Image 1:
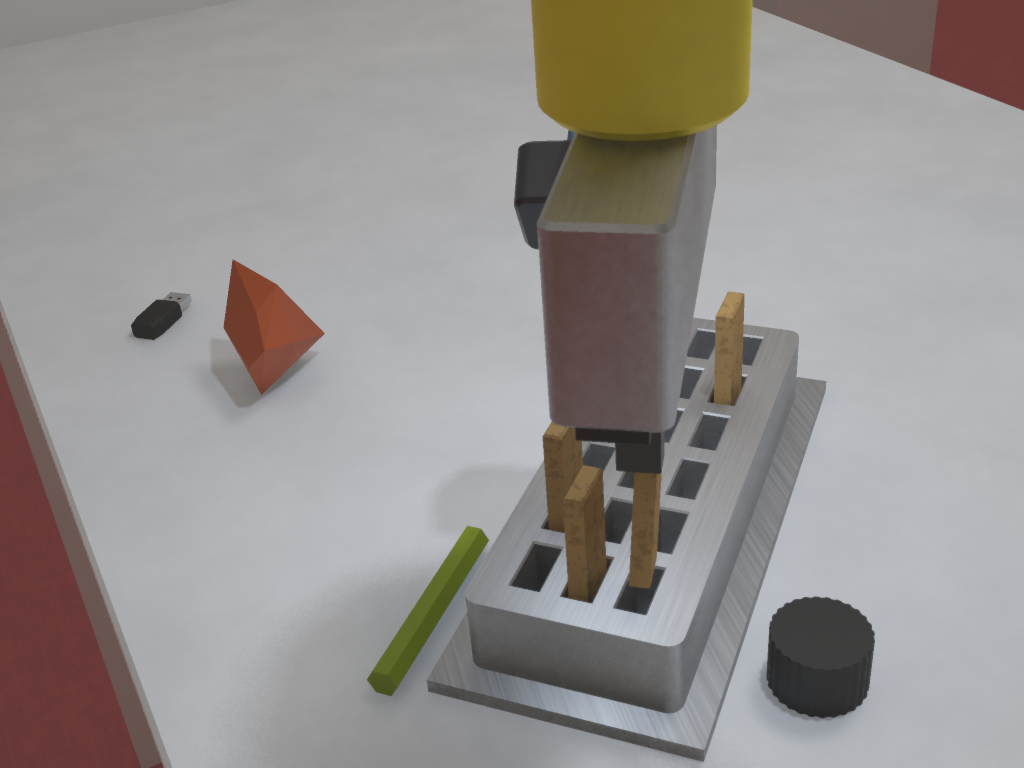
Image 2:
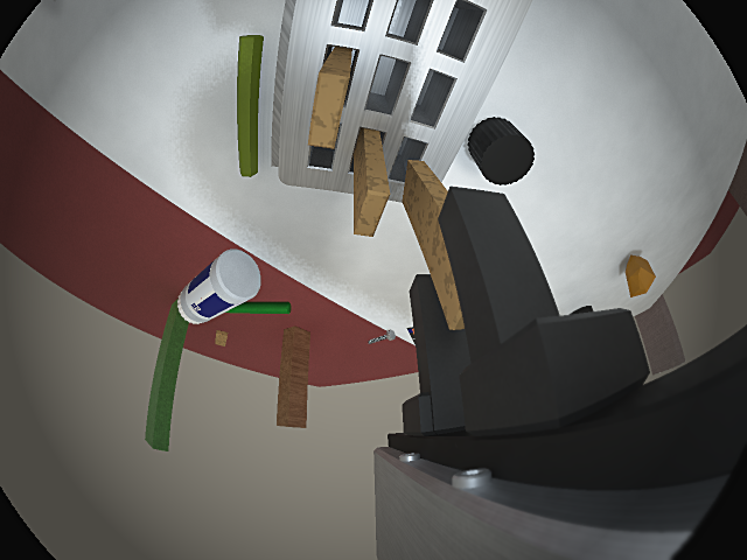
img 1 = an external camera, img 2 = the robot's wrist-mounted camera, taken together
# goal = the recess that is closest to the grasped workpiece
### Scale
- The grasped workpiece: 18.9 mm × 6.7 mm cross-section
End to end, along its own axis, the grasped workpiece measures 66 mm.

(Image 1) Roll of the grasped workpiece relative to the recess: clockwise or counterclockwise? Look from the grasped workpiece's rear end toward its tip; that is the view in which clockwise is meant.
Counterclockwise
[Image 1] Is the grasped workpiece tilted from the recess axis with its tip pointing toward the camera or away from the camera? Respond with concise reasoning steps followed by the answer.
If it were straight, the grasped workpiece would be seen about 48° from end-on
It's seen about 61° from end-on
Its rear end leans 61 - 48 = 13° away from the camera, so its tip points toward the camera
So: Toward
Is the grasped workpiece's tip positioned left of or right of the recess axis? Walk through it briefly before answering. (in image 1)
Tip at [642, 573], recess at [640, 587]
Gap along the axis ≈ 9.1 mm
Pushed straight in, it lands at [643, 595]
Its miss has a component of 2.9 px right
Scale that way ≈ 3.13 px/mm
Offset = 2.9 / 3.13 = 0.9 mm
So: Right
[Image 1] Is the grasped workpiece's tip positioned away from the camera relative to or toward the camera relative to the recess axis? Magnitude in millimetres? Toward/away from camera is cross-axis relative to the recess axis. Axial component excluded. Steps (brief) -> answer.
Image 1: tip at [642, 573], recess at [640, 587]
Image 2: tip at [412, 181], recess at [407, 162]
Let g be the gap along the axis, d the offset away from image 1's camera, and s the offset to the right in image 1
s ≈ 0.9 mm
In image 1 it looks 4.3 mm out along the axis: 0.74 g + 0.68 d = 4.3
In image 2 it looks 8.1 mm out along the axis: 0.55 g - 0.81 d + 0.22 s = 8.1
Solving: g = 9.1 mm, d = -3.6 mm
So: Toward, 3.6 mm
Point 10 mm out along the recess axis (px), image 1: [639, 564]
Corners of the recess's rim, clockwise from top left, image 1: [635, 562], [664, 568], [645, 613], [615, 607]
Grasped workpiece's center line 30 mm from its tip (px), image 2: [433, 219]
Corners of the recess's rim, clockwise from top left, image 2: [404, 138], [426, 144], [409, 184], [388, 179]
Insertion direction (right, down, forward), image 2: [-0.02, -0.83, 0.56]
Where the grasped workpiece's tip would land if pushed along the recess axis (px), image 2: [408, 169]
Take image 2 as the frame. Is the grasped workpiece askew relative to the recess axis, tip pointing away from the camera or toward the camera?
Away
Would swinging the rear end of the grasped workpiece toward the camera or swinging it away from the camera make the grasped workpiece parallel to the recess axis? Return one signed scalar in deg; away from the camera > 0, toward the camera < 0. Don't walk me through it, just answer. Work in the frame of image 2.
11
